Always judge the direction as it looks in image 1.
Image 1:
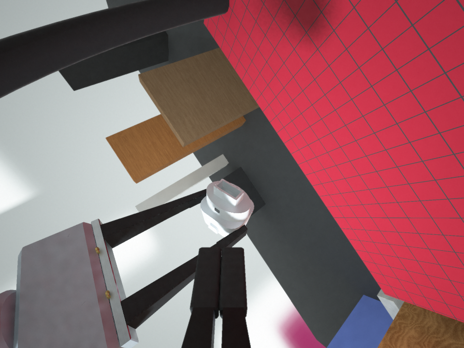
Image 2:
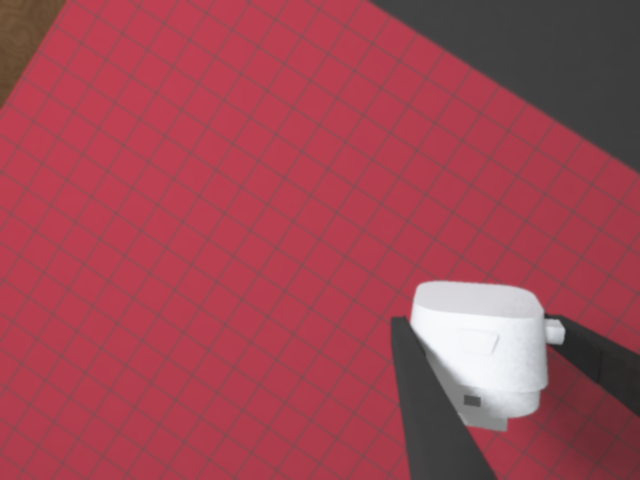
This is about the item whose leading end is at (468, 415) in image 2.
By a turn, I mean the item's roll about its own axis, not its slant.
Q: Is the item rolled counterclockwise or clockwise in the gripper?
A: counterclockwise
